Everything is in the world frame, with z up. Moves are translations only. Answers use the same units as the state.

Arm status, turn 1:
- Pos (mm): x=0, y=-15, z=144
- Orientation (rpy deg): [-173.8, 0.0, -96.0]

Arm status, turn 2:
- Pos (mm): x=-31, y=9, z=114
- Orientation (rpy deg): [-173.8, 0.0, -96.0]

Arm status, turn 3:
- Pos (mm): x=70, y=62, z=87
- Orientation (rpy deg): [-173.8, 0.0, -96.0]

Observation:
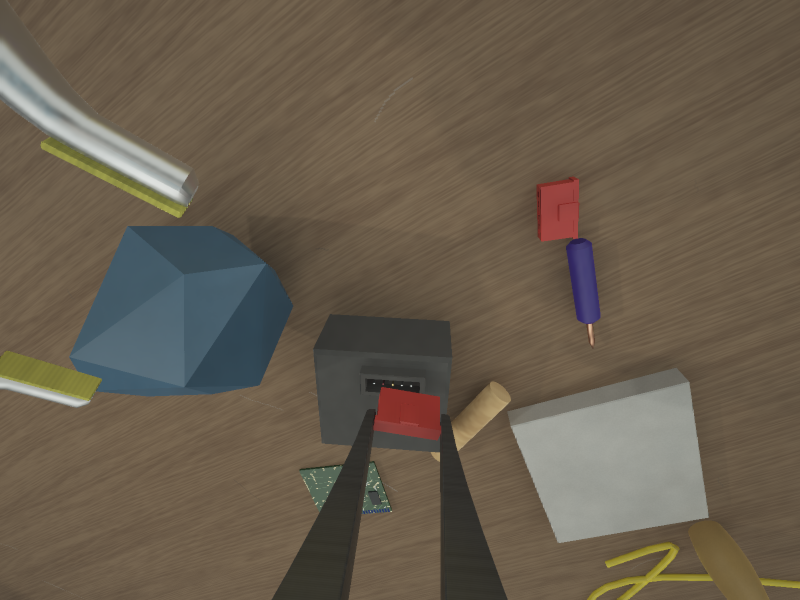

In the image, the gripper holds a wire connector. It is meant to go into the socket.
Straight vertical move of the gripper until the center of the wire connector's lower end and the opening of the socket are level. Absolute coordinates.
x=70, y=62, z=74
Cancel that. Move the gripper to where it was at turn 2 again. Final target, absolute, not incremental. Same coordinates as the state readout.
x=-31, y=9, z=114
